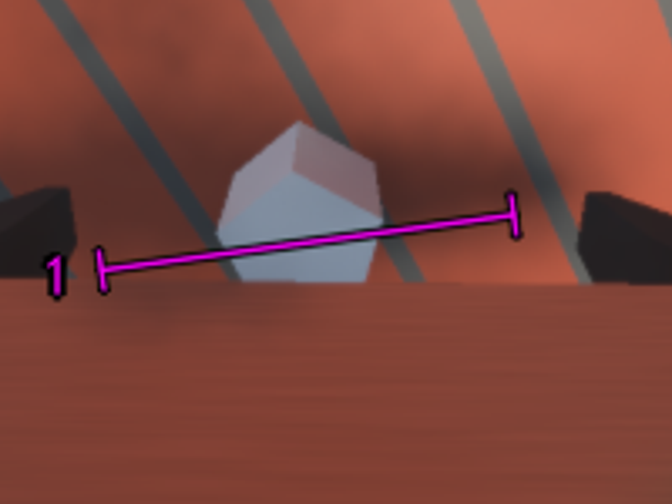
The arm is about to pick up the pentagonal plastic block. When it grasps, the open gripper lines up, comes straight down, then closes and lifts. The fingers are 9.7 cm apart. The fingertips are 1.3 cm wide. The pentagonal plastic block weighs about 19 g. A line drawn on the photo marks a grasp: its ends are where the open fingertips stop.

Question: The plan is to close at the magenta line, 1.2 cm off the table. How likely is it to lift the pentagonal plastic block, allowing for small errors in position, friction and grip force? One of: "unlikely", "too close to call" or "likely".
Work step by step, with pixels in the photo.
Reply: Open fingertips: (101, 270) and (513, 215)
Way in: clear.
The fingers overlap it by 1.7 cm from their tips.
Width at the pads: 3.0 cm
Once gripped, the pads press on it about 20° from head-on.
Weight: about 19 g
Center of mass: (304, 216), 1.0 cm horizontally from the middle of where it's gripped
The pads can hold that.
Answer: likely
